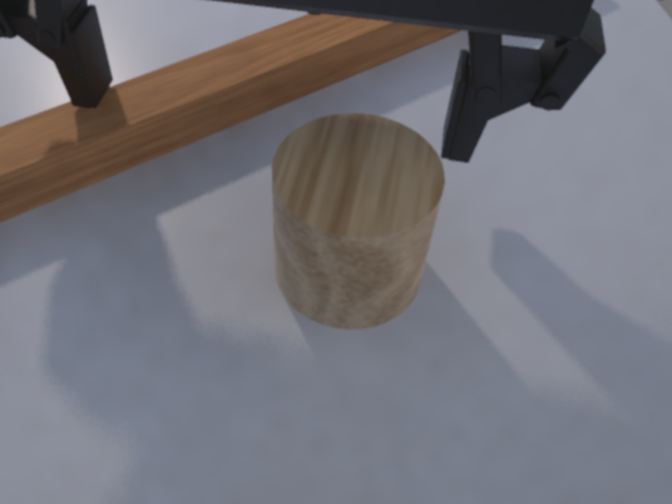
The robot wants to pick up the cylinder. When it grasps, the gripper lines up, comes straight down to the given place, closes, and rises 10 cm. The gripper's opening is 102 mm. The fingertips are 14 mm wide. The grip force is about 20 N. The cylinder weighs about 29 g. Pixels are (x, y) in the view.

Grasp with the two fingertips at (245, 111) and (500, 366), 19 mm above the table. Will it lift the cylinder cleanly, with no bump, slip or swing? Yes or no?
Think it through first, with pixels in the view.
Way in: clear.
The fingers overlap it by 19 mm from their tips.
Width at the pads: 40 mm
Once gripped, the pads press on it head-on.
Weight: about 29 g
Center of mass: (352, 221), 1 mm horizontally from the middle of where it's gripped
The pads can hold that.
Answer: Yes
